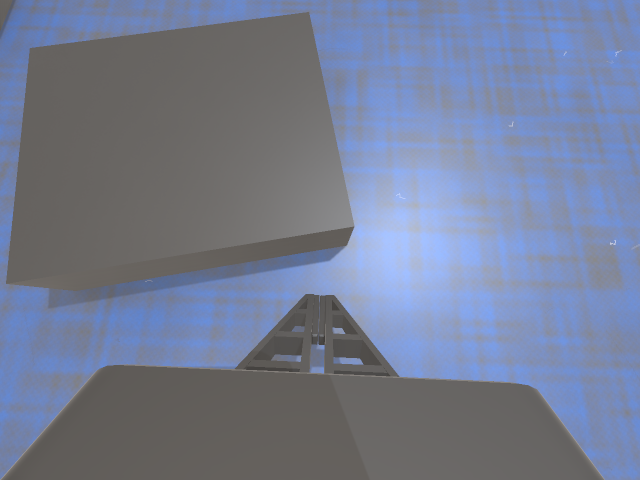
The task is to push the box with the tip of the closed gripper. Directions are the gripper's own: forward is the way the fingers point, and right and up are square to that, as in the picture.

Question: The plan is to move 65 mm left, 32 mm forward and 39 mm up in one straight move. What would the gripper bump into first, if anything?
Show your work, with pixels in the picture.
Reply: Path of the gripper's tip: (319, 299) to (182, 178)
Height above the table: 8 mm to 8 mm
After 25 mm, a finger hits the box at (260, 254).
Answer: The box

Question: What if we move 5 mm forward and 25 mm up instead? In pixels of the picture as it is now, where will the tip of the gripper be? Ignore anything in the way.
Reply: (322, 238)
